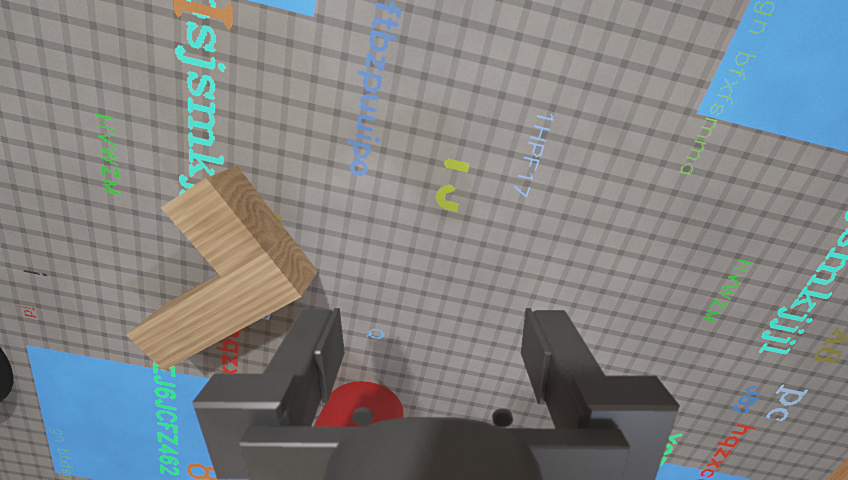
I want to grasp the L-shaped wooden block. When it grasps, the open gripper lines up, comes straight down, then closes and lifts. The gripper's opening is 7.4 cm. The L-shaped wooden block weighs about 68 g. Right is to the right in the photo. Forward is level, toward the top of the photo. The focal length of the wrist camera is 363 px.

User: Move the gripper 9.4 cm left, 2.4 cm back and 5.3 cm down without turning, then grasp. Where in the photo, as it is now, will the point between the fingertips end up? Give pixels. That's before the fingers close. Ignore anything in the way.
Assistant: (268, 307)

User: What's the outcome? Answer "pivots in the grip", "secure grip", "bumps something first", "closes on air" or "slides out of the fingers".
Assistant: bumps something first

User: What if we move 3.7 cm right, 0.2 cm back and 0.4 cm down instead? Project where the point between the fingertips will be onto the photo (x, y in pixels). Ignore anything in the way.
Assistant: (519, 328)

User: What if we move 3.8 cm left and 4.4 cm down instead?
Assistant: (359, 279)

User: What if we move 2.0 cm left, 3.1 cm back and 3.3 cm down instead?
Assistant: (393, 341)

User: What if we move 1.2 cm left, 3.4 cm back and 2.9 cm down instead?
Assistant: (408, 350)

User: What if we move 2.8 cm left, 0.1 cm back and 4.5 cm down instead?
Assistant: (378, 280)

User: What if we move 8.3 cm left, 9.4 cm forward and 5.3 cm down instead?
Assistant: (251, 85)

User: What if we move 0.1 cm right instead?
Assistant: (435, 330)
